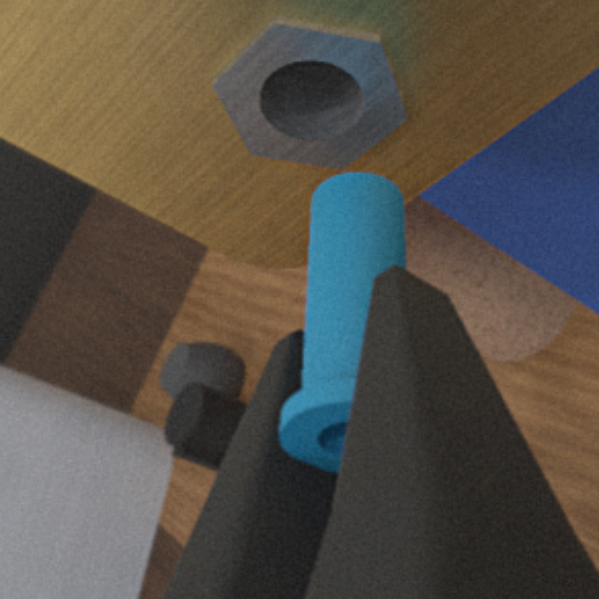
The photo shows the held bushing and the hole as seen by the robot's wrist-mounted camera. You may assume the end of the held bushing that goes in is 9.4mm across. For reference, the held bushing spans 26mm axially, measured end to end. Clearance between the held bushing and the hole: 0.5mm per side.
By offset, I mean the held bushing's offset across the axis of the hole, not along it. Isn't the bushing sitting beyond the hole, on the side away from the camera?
Yes
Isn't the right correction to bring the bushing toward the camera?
Yes
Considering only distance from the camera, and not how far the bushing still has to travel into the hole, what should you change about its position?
Move it closer to the camera
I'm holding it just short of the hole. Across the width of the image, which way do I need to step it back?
To the left.
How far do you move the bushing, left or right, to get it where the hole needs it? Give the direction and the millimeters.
5 mm left
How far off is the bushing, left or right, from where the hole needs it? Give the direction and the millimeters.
5 mm right
